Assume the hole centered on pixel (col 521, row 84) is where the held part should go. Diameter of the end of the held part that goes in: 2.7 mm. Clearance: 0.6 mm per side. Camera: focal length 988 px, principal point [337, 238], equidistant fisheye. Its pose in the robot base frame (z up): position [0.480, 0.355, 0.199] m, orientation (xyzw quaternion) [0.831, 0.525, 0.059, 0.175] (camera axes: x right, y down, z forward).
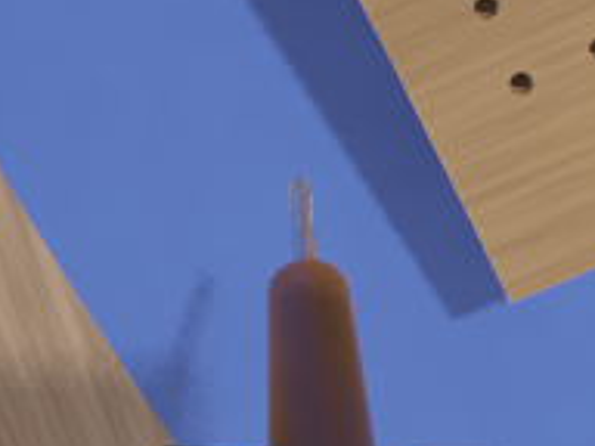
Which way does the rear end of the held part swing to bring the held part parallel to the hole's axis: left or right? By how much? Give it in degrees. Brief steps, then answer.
Tip at [298, 175]
50 mm back along its center line: [315, 378]
If it were straight, that would be at [270, 413]
The difference has a component of 51.7 px right
At about 11.06 px/mm, that's 51.7 / 11.06 = 4.7 mm
Its rear end leans asin(4.7 / 50) = 5° that way, so its tip points left
Final answer: left, 5°
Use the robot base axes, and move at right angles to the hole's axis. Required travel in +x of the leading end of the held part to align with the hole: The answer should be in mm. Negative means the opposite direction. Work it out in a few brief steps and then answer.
Move right ≈ 35.3 mm, along [0.27, 0.96, -0.04]
Move away from the camera ≈ 7.6 mm, along [0.95, -0.27, -0.15]
x: 35.3 × 0.27 + 7.6 × 0.95 = 16.8 mm
Final answer: 16.8
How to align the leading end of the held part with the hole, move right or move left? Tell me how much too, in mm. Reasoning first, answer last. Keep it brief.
Tip at [298, 175], hole at [521, 84]
Gap along the axis ≈ 38.9 mm
Pushed straight in, it lands at [310, 77]
Its miss has a component of 207.8 px left
Scale that way ≈ 5.89 px/mm
Offset = 207.8 / 5.89 = 35.3 mm
Final answer: right, 35.3 mm
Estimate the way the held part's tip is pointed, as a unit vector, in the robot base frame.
[-0.13, -0.11, -0.99]
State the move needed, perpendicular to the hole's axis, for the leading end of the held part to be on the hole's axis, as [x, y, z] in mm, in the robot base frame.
[16.7, 31.9, -2.7]
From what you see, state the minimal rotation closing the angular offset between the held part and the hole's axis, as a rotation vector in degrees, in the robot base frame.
[6, 2, -1]
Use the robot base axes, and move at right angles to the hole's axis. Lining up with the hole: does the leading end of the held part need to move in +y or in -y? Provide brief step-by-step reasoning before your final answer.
Move right ≈ 35.3 mm, along [0.27, 0.96, -0.04]
Move away from the camera ≈ 7.6 mm, along [0.95, -0.27, -0.15]
y: 35.3 × 0.96 + 7.6 × -0.27 = 31.8 mm
Final answer: +y
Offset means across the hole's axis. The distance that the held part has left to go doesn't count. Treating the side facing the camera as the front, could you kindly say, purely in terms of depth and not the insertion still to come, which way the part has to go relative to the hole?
Toward the back
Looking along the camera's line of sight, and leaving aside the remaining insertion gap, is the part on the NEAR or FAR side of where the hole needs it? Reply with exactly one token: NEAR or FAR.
NEAR
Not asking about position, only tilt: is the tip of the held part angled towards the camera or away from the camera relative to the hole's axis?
away
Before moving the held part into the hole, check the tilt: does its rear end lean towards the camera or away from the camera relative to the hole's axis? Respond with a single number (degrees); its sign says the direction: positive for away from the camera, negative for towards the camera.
-3
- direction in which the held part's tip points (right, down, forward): [-0.07, -0.42, 0.91]
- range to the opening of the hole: 17.1 cm
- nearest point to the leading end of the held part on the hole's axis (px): [564, 183]
